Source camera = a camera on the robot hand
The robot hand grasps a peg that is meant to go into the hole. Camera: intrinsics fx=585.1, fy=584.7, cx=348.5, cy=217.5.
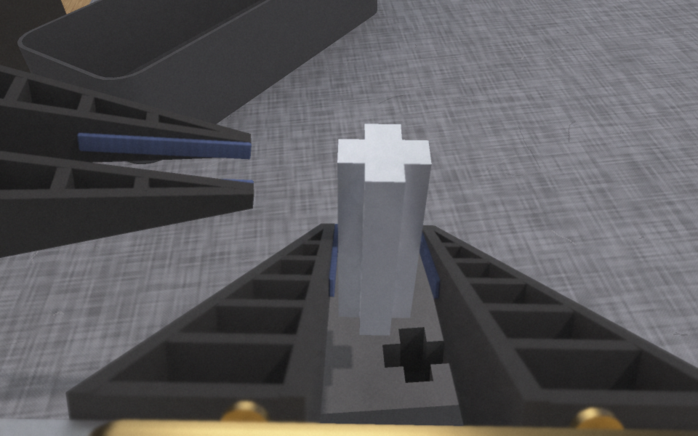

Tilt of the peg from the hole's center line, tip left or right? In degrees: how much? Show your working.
Tip at [374, 305]
50 mm back along its center line: [382, 177]
If it were straight, that would be at [369, 173]
The difference has a component of 13.3 px right
At about 4.22 px/mm, that's 13.3 / 4.22 = 3.2 mm
Its back end leans asin(3.2 / 50) = 4° that way, so its tip points left
Final answer: Left, 4°
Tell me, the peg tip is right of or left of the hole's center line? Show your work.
Tip at [374, 305], hole at [415, 353]
Gap along the axis ≈ 29.7 mm
Pushed straight in, it lands at [376, 361]
Its miss has a component of 39.0 px left
Scale that way ≈ 3.02 px/mm
Offset = 39.0 / 3.02 = 12.9 mm
Final answer: Left
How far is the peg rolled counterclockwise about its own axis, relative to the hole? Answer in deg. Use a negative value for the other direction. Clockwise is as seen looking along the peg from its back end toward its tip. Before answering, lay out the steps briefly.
Across its tip, its midline runs from [338, 304] to [409, 306]
Matched to the hole, that would run from [338, 306] to [409, 304]
So it's rolled about 3° clockwise
Final answer: -3
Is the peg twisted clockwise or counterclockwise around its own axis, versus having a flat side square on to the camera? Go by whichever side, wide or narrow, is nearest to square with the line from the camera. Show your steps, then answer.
Across its tip, its midline runs from [338, 304] to [409, 306]
Square to the camera, that would run from [339, 302] to [409, 308]
So it's rolled about 4° counterclockwise
Final answer: Counterclockwise
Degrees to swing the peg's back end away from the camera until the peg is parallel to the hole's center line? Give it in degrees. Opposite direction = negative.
2
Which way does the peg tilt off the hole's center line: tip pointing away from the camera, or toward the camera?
Away
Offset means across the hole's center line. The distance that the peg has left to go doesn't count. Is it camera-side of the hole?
Yes.
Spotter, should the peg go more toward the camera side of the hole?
No
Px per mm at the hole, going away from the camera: 2.6
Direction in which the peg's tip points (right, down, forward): [-0.01, 0.71, 0.71]
